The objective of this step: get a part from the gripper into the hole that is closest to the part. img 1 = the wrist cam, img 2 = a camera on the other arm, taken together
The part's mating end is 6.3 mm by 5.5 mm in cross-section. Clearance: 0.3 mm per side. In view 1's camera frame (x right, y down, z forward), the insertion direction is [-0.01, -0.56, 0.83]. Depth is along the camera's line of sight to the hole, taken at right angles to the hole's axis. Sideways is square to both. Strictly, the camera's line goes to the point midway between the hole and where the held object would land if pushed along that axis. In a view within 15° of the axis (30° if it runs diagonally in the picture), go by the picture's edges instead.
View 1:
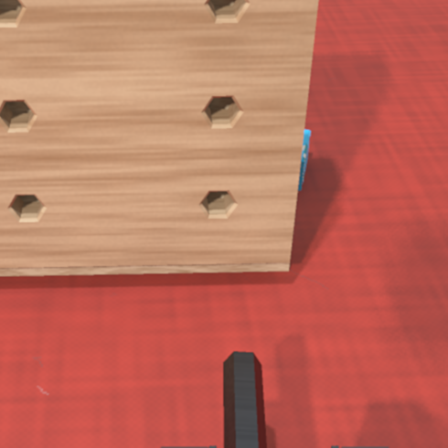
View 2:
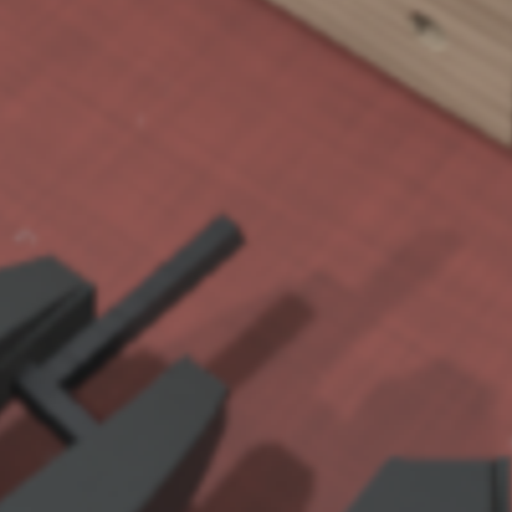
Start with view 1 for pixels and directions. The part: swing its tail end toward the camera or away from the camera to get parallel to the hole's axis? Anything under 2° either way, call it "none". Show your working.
Tip at (242,361)
10 mm back along its center line: (243,409)
If it were straight, that would be at (249,410)
The difference has a component of 0.9 px toward the camera
At about 4.34 px/mm, that's 0.9 / 4.34 = 0.2 mm
Its tail end leans asin(0.2 / 10) = 1° that way, so its tip points away from the camera
Final answer: none
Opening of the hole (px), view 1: (218,204)
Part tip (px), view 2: (233,228)
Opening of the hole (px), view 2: (427,31)
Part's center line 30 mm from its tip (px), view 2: (75,364)
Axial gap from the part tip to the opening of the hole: 44.8 mm
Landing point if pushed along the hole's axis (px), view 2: (427,30)
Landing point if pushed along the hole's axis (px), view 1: (218,203)
